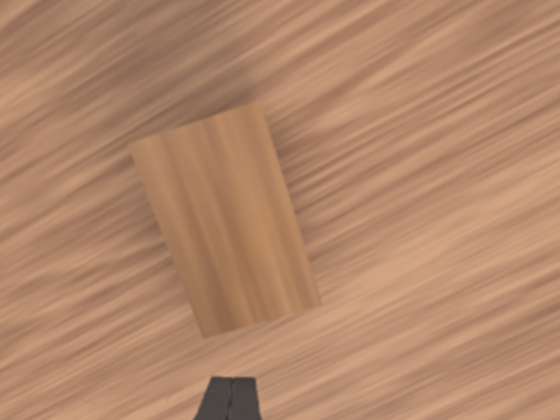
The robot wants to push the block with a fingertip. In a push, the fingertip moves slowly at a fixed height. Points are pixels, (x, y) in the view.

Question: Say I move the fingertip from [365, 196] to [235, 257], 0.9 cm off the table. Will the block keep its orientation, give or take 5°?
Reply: No
